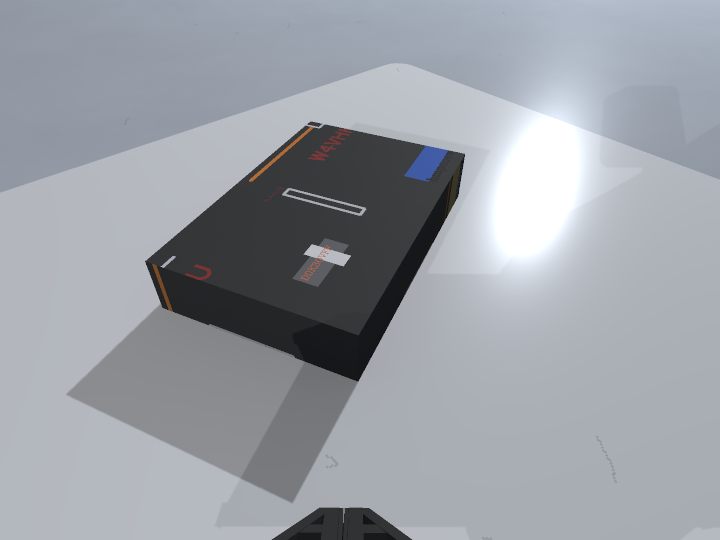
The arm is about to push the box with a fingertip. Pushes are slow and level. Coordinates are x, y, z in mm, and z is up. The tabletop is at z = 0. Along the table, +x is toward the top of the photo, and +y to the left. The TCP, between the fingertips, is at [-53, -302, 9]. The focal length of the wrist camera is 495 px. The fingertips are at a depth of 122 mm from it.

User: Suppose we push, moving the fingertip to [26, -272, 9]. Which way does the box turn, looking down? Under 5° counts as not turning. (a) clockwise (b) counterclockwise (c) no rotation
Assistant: a

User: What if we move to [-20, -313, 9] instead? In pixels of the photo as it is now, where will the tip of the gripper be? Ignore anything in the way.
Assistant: [381, 406]

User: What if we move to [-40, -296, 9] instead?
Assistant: [319, 469]
